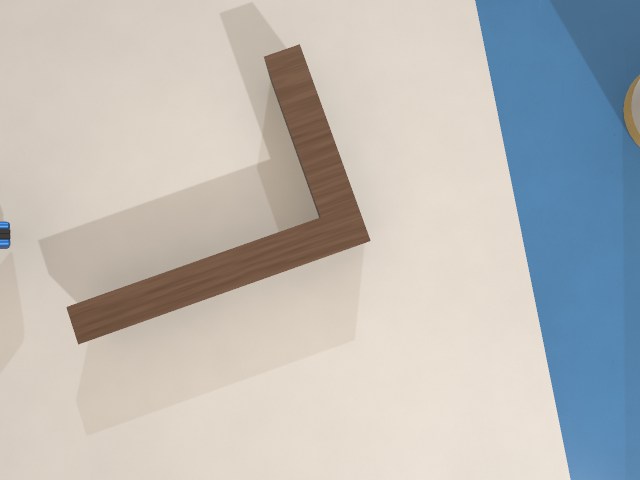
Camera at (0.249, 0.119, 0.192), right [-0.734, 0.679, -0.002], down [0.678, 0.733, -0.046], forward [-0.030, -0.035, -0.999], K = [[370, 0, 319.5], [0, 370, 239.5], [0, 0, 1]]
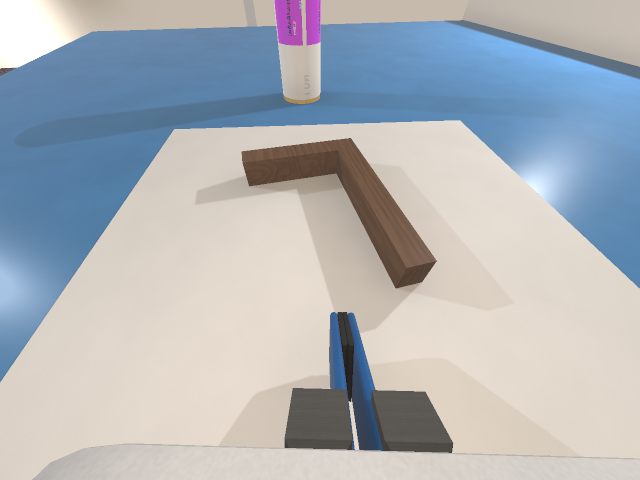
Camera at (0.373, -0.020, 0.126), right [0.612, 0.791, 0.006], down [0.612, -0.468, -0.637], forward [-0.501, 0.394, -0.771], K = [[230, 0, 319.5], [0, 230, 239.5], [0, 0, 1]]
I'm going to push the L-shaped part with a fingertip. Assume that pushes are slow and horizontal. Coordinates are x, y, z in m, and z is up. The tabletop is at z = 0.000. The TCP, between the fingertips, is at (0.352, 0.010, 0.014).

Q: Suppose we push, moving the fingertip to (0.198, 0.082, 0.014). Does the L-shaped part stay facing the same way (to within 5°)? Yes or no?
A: No
